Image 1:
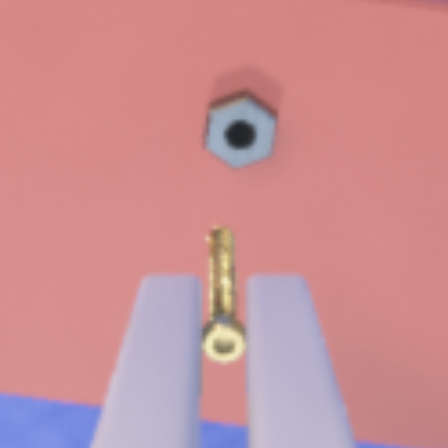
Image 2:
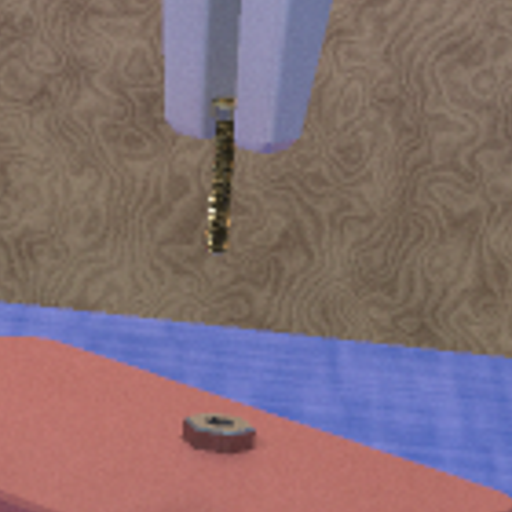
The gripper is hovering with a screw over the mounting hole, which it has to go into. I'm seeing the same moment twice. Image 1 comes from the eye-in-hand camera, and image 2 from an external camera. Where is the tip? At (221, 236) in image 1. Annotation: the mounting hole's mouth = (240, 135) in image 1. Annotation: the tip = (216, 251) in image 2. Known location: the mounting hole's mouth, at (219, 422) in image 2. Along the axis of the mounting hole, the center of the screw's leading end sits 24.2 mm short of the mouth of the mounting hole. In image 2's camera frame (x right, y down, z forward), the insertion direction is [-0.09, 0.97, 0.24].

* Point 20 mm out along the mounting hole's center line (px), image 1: (241, 204)
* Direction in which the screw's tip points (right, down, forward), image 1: [-0.01, -0.49, 0.87]
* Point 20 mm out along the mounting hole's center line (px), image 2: (236, 282)
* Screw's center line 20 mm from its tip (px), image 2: (227, 110)
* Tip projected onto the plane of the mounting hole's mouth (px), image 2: (197, 420)
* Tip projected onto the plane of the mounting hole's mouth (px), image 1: (221, 150)
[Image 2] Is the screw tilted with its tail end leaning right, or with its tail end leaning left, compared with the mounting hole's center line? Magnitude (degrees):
Left, 2°
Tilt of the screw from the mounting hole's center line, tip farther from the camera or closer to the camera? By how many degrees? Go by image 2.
Farther, 5°
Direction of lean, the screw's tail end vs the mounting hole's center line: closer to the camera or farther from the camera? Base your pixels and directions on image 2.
Closer
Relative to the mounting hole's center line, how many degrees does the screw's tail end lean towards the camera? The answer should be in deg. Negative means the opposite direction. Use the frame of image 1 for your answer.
-5
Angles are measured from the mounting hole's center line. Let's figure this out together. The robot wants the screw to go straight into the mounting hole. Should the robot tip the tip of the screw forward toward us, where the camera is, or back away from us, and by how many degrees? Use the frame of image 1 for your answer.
Back away from us, 5 degrees.
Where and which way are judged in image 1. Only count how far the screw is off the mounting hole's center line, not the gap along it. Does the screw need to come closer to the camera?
Yes.
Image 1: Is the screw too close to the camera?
No.
